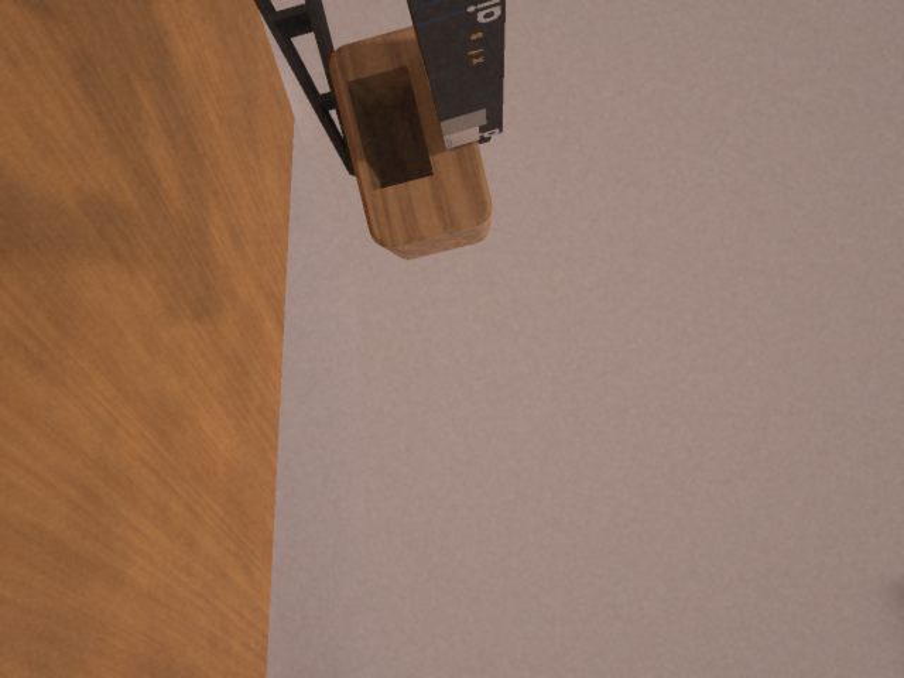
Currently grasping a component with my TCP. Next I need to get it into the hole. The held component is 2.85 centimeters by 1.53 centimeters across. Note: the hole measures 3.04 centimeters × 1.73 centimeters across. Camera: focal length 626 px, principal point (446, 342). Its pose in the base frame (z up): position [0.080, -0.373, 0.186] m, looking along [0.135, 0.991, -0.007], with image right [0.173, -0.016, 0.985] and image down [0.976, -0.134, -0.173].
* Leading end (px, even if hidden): (460, 91)
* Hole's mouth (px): (390, 128)
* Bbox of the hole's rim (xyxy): [346, 65, 433, 190]
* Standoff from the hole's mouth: 2.5 mm
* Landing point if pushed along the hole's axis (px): (460, 94)
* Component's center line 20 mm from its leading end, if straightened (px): (457, 62)
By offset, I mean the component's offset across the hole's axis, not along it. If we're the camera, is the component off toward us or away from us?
away from us
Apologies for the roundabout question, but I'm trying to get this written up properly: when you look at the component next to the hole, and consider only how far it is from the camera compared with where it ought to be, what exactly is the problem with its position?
It's too far from the camera
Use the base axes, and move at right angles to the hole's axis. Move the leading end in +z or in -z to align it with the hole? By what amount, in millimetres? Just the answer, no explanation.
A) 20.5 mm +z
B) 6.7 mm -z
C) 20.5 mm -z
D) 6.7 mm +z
C
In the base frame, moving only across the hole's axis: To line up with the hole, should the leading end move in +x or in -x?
+x
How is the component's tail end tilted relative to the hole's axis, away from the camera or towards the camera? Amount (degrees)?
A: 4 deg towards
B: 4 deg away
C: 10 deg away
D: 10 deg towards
B
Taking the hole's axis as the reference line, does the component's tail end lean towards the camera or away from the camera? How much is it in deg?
4 deg away
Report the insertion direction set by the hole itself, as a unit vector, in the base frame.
[0.09, 0.99, 0.06]
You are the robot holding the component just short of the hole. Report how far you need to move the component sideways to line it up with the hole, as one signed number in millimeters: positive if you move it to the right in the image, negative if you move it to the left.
-21.0 mm
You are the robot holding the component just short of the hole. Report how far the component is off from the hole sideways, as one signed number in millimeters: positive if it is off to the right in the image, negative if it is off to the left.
+21.0 mm
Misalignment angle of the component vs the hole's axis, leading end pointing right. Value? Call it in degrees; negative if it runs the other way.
0
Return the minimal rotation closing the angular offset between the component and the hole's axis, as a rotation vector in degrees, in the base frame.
[-1, 0, 4]
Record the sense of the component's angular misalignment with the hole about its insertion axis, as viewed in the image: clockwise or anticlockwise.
anticlockwise
